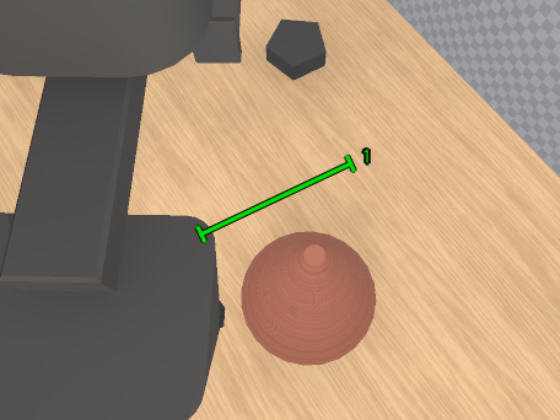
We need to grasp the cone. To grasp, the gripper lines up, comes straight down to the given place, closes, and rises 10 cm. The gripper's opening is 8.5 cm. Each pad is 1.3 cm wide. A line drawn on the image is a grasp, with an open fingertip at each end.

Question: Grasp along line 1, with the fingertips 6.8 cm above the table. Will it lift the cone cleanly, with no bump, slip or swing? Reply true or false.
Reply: false
